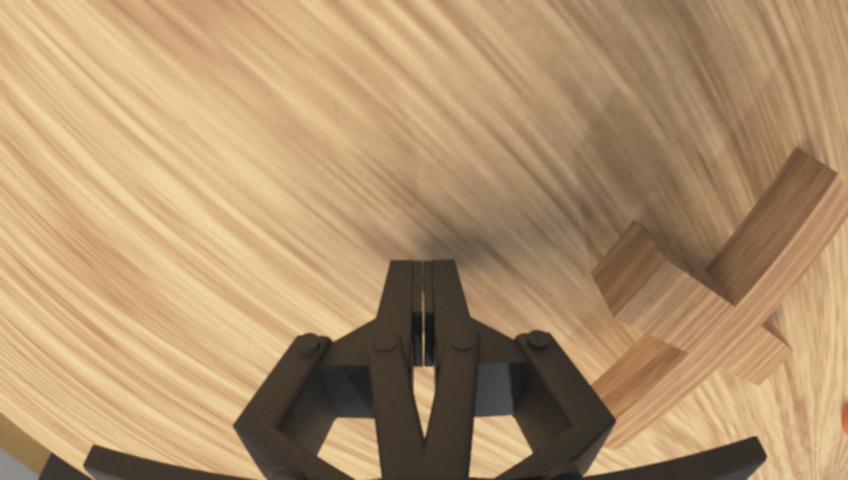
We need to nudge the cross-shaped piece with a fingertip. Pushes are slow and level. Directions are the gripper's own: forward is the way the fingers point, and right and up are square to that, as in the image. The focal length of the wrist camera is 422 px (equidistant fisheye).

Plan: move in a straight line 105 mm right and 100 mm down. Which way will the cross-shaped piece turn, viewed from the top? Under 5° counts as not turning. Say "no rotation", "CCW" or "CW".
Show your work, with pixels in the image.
The push goes from (422, 287) to (645, 442).
In the image, it goes mostly right.
The center of mass is at (712, 319). Projected to the push's height, it's at (717, 325).
The push's line passes below the center of mass.
Pushing right, below the center of mass, turns it counterclockwise.
Answer: CCW

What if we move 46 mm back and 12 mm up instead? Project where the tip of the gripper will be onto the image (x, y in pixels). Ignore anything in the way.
(424, 398)

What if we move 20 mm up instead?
(421, 221)

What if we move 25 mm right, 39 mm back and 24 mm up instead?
(571, 317)

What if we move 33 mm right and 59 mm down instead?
(515, 411)
